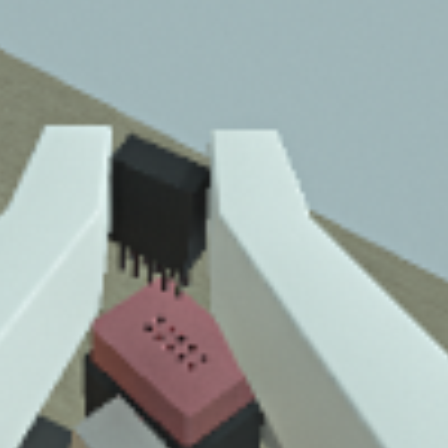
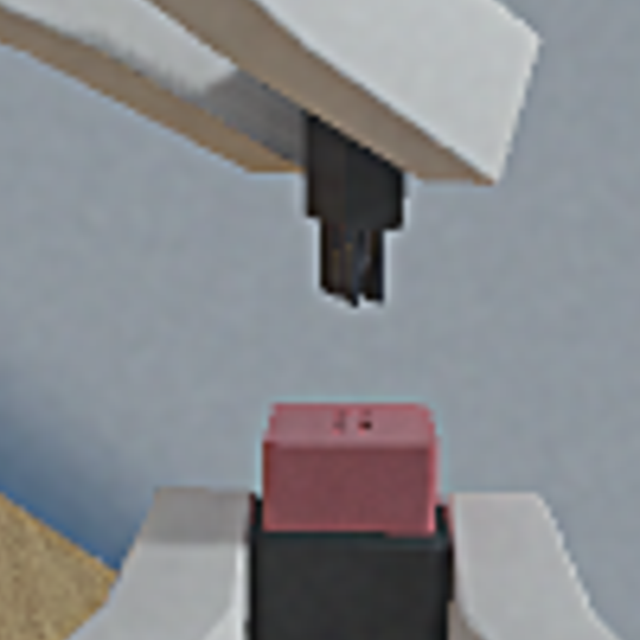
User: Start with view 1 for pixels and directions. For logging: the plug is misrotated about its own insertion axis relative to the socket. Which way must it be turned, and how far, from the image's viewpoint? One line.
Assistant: clockwise 18 degrees

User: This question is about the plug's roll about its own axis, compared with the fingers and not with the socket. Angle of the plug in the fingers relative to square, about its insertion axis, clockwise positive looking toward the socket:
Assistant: +29°

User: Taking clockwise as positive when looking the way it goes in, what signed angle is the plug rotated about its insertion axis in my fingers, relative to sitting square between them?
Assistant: 29°

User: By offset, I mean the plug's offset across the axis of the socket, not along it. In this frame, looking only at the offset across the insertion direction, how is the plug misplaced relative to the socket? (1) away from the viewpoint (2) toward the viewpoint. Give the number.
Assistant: 1

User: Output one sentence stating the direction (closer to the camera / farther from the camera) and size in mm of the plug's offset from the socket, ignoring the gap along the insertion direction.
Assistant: The plug is 3.4 mm farther from the camera.

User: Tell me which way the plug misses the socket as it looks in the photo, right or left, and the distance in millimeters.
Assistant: Left, 3.7 millimeters
